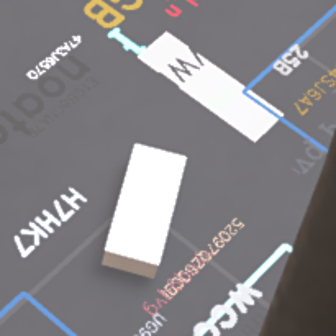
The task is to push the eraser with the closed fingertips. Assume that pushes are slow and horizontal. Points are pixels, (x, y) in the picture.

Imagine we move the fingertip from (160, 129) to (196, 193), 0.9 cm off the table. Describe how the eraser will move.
It slides, and turns clockwise by about 30° (seen from above).

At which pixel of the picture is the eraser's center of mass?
(144, 210)

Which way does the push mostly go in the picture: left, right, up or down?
down
